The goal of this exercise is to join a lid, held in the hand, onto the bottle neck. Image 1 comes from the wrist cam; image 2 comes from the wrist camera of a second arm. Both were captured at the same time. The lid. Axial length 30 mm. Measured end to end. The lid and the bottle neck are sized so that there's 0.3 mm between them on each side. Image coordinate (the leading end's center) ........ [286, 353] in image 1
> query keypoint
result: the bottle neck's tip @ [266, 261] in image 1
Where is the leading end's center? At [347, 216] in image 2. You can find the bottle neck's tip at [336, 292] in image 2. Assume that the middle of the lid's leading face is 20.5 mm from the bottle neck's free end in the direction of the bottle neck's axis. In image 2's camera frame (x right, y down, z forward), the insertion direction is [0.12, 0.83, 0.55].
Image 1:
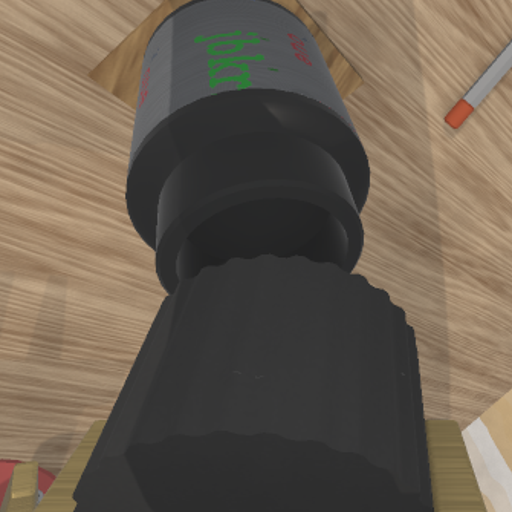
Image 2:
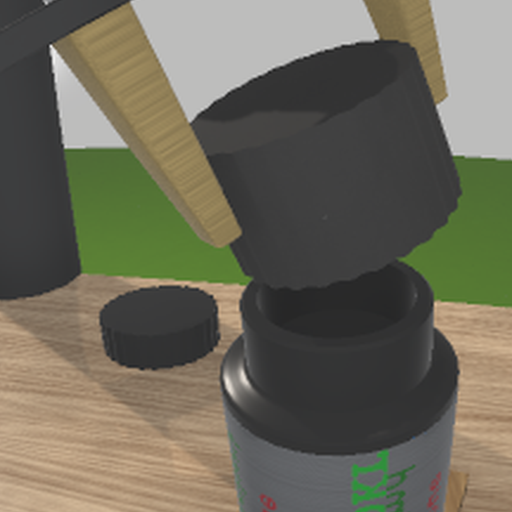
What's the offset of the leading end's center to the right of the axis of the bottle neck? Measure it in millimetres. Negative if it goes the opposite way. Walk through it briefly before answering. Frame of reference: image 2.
Leading end at [347, 216], bottle neck at [336, 292]
Gap along the axis ≈ 20.5 mm
Pushed straight on, it lands at [350, 298]
Its miss has a component of 13.3 px right
Scale that way ≈ 4.34 px/mm
Offset = 13.3 / 4.34 = 3.1 mm
So: 3.1

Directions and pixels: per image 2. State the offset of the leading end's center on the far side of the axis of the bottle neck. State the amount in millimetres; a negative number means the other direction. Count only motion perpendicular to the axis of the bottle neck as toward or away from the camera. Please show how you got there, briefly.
Image 2: leading end at [347, 216], bottle neck at [336, 292]
Image 1: leading end at [286, 353], bottle neck at [266, 261]
Let g be the gap along the axis, d the offset away from image 2's camera, and s the offset to the right in image 2
s ≈ 3.1 mm
In image 2 it looks 16.3 mm out along the axis: 0.86 g + 0.51 d - 0.01 s = 16.3
In image 1 it looks 18.1 mm out along the axis: 0.76 g - 0.53 d + 0.37 s = 18.1
Solving: g = 20.5 mm, d = -2.6 mm
So: -2.6

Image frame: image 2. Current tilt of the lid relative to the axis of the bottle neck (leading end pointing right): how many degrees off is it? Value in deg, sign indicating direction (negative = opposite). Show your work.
Leading end at [347, 216]
30 mm back along its center line: [293, 91]
If it were straight, that would be at [339, 80]
The difference has a component of 46.3 px left
At about 5.07 px/mm, that's 46.3 / 5.07 = 9.1 mm
Its rear end leans asin(9.1 / 30) = 18° that way, so its leading end points right
So: 18

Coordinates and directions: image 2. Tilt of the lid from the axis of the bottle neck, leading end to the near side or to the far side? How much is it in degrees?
far side, 3°
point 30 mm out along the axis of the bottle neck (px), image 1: [286, 392]
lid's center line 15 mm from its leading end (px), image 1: [274, 428]
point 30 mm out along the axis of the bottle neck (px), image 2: [330, 171]
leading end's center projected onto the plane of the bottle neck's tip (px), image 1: [272, 271]

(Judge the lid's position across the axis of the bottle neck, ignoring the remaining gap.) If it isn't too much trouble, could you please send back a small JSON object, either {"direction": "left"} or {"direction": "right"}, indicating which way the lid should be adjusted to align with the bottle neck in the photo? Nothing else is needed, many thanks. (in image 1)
{"direction": "left"}

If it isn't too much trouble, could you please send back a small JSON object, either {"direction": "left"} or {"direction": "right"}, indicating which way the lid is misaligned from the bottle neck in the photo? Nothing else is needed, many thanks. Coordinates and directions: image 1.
{"direction": "right"}
